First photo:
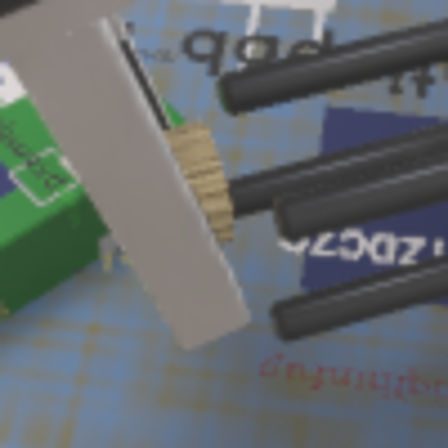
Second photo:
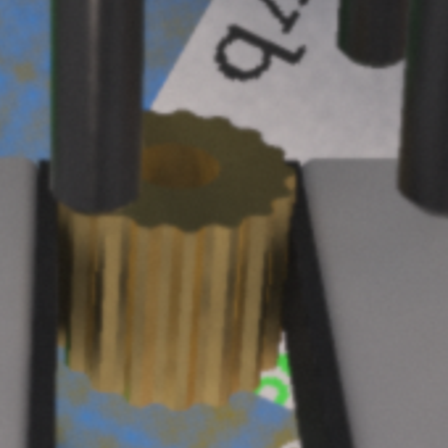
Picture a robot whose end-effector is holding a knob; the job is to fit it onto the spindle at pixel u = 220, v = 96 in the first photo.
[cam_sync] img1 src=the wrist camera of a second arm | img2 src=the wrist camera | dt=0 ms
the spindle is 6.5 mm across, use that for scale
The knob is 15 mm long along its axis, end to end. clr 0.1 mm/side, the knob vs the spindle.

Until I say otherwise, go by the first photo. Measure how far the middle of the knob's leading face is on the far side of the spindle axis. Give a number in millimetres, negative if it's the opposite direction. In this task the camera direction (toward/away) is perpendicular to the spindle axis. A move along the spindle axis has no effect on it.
3.9
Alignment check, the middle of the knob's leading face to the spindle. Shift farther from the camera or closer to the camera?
closer
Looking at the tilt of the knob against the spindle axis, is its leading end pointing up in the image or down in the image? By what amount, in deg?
0°
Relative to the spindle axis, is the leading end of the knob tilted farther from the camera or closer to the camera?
closer
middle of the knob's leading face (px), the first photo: (216, 180)
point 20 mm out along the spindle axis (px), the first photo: (87, 129)
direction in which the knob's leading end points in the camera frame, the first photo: [0.96, -0.25, 0.15]
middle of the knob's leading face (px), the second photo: (176, 165)
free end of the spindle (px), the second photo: (96, 200)
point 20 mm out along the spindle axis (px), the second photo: (94, 441)
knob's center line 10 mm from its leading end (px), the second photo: (170, 276)
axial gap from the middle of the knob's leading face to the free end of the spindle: 3.0 mm
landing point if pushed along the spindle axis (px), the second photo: (177, 131)
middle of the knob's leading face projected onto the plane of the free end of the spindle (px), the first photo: (235, 175)
